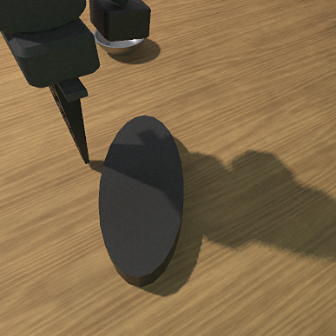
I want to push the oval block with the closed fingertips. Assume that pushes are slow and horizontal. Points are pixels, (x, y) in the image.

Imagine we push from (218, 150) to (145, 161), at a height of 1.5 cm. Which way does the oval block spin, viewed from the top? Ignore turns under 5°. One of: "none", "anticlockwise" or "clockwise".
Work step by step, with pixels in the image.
In the image, it goes mostly left.
The center of mass is at (143, 188).
The push's line passes above the center of mass.
Pushing left, above the center of mass, turns it counterclockwise.
Answer: anticlockwise
